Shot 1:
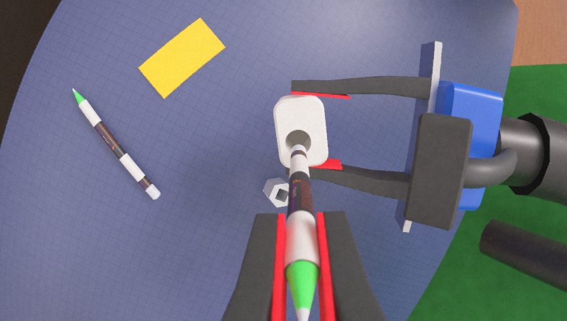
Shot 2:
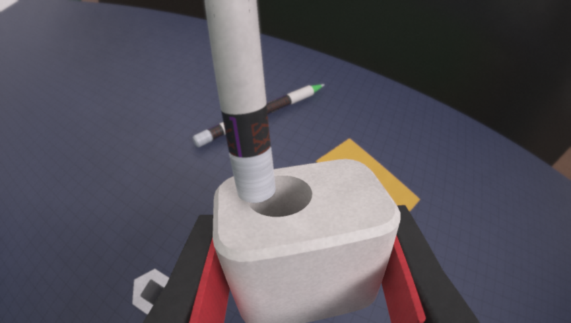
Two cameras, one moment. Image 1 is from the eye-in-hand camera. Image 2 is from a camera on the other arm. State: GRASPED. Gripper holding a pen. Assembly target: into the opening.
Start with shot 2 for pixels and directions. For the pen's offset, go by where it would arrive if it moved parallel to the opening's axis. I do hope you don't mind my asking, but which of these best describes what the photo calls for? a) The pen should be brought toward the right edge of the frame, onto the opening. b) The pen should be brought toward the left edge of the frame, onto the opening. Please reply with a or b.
a
